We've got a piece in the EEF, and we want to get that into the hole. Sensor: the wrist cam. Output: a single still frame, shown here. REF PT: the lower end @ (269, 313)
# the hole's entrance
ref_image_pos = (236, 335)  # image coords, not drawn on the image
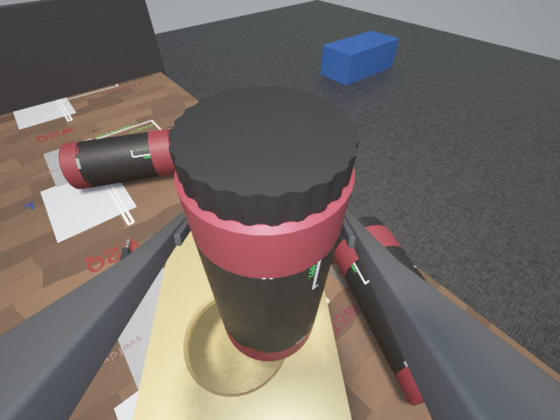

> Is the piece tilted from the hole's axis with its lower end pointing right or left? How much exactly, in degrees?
1° left
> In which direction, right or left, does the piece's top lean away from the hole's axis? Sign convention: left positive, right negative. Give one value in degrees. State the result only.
-1
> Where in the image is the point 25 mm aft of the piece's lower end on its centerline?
(269, 297)
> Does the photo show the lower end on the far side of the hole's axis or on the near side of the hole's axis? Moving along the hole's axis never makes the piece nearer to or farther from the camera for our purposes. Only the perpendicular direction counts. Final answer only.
far side
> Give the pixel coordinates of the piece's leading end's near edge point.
(279, 357)
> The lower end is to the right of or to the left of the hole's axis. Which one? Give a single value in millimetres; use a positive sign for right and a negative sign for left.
24.2
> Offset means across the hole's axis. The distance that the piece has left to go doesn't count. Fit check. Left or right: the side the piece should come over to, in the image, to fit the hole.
Left
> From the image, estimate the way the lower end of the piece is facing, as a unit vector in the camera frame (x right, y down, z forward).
[-0.02, 0.66, 0.75]
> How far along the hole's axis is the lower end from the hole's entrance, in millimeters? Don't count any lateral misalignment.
3.0 mm
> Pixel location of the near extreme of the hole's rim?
(245, 390)
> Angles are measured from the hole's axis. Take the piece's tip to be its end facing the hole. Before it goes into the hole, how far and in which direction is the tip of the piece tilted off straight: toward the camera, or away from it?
2° away from the camera
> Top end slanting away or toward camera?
toward
